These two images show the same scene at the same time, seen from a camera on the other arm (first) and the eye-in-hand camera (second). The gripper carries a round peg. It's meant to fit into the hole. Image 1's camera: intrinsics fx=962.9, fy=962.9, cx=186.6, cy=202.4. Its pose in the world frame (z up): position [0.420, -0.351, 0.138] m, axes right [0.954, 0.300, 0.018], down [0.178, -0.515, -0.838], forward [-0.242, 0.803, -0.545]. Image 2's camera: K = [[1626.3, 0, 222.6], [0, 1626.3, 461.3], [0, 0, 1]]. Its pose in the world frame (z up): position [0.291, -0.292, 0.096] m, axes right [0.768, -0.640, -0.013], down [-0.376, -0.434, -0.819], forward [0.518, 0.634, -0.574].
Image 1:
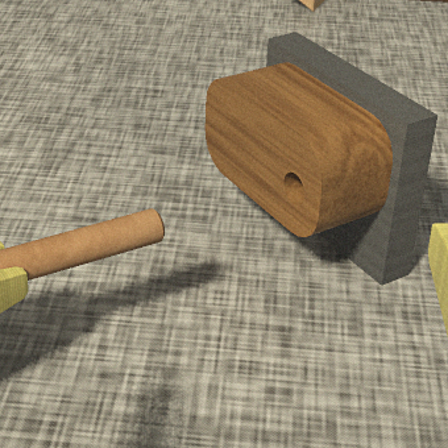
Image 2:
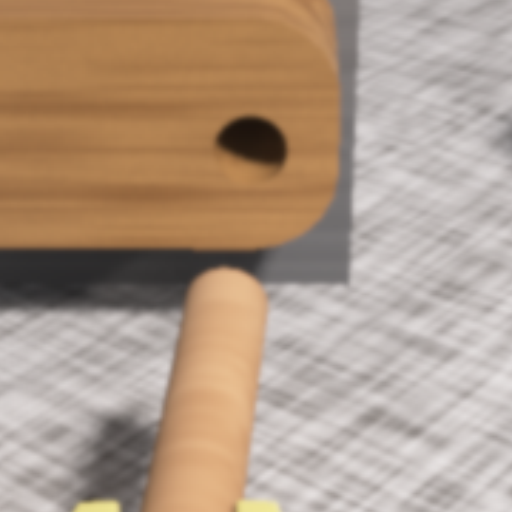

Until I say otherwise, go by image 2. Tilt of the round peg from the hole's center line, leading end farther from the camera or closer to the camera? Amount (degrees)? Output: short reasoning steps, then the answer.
If it were straight, the round peg would be seen about 29° from end-on
It's seen about 30° from end-on
Its rear end leans 30 - 29 = 1° farther from the camera, so its leading end points closer to the camera
So: closer, 1°
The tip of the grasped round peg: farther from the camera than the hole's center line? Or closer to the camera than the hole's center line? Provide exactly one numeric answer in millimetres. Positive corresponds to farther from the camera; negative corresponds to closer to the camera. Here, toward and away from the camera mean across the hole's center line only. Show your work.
Image 2: leading end at (227, 302), hole at (250, 150)
Image 1: leading end at (158, 224), hole at (294, 189)
Let g be the gap along the axis, d the offset away from image 2's camera, and s the offset to the right in image 2
s ≈ -1.4 mm
In image 2 it looks 12.8 mm out along the axis: 0.41 g + 0.91 d + 0.01 s = 12.8
In image 1 it looks 28.3 mm out along the axis: 0.85 g + 0.36 d - 0.4 s = 28.3
Solving: g = 33.0 mm, d = -0.8 mm
So: -0.8
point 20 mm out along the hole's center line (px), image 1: (216, 213)
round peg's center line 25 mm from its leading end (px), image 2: (198, 473)
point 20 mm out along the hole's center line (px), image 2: (246, 240)
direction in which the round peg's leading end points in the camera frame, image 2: [0.09, -0.58, 0.81]
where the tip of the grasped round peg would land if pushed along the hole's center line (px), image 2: (237, 141)
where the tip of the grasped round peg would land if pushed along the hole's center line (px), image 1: (290, 182)
